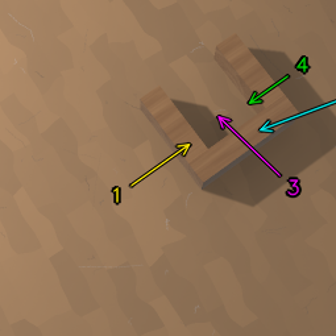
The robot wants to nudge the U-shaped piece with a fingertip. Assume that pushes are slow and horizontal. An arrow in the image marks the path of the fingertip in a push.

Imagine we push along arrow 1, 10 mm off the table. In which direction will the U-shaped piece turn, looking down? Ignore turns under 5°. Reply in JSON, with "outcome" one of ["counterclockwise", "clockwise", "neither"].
{"outcome": "neither"}
